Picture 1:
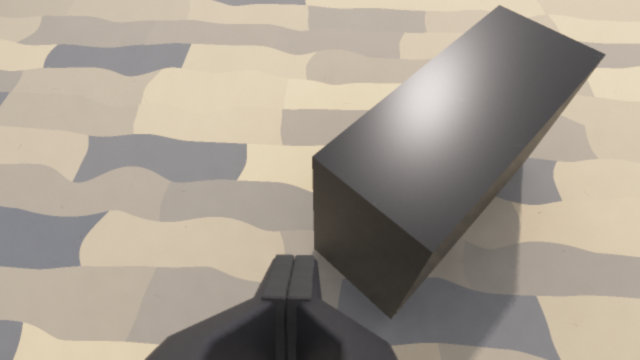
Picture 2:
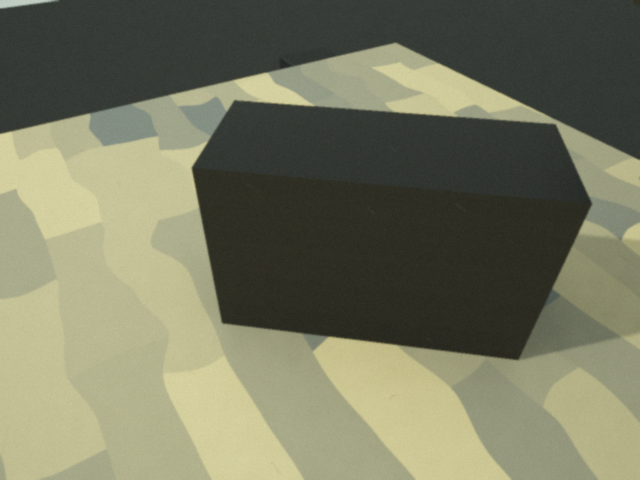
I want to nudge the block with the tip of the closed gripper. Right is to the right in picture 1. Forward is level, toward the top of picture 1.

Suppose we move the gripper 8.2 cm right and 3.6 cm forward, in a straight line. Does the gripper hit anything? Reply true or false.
true

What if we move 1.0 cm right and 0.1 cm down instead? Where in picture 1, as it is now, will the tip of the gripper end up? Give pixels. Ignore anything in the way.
[320, 289]

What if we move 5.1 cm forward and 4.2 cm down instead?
[302, 218]
